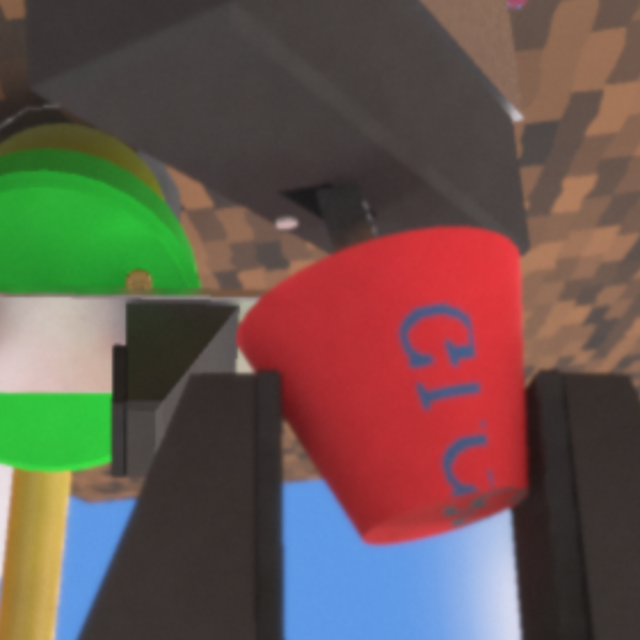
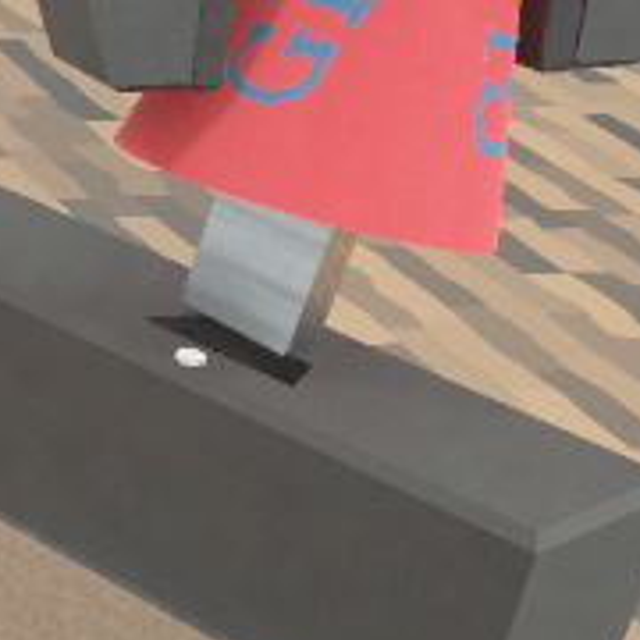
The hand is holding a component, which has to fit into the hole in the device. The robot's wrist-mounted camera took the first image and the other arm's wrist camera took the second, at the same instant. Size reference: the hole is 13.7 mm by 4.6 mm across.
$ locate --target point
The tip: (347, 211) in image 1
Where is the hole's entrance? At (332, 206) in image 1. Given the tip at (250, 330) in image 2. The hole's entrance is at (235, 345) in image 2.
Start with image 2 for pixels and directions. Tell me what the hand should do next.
Tilt the component's rear end 5° left and 10° closer to the camera, pivoting on its tip. Twist it 17° counterclockwise, as seen from its rear end. Shift the component 0.8 mm left and 1.2 mm closer to the camera. Then slide it straight in.
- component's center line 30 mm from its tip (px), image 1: (442, 512)
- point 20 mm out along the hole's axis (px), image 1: (355, 413)
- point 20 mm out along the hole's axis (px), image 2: (308, 62)
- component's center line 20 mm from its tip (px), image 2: (354, 44)
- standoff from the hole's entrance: 0.8 mm
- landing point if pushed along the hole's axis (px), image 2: (248, 341)
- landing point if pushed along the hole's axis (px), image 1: (346, 202)
